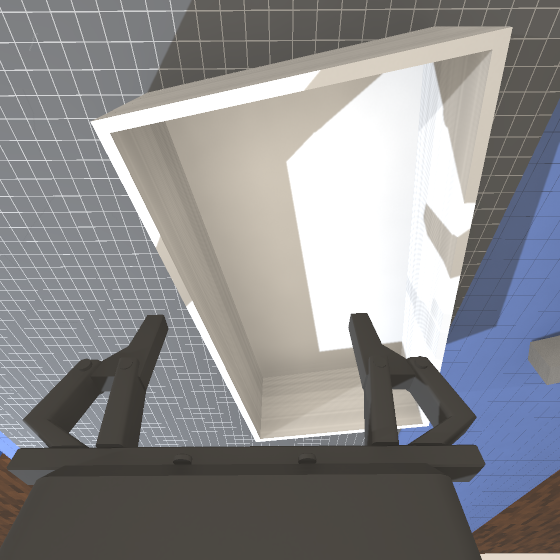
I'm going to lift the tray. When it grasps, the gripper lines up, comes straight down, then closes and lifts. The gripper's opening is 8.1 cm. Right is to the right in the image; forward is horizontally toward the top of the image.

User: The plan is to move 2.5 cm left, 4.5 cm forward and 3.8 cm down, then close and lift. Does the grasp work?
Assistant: Yes

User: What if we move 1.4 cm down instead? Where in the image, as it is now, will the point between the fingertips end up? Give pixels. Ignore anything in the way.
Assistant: (259, 300)

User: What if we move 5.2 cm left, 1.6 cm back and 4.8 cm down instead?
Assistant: (175, 282)

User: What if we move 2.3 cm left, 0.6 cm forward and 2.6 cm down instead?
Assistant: (214, 274)

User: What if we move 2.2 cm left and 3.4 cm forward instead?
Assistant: (195, 258)
